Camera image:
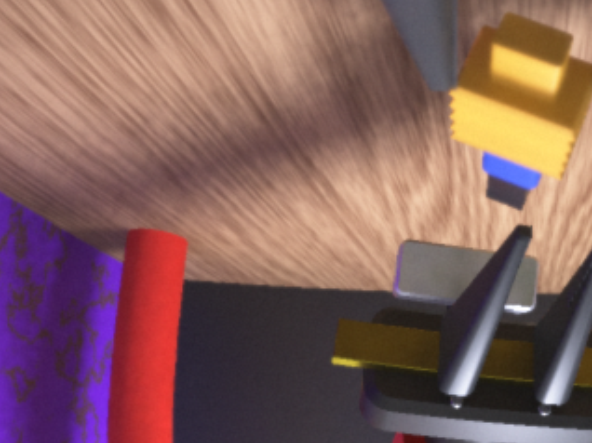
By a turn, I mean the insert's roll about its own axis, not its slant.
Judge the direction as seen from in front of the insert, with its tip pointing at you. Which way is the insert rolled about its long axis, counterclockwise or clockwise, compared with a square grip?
Counterclockwise
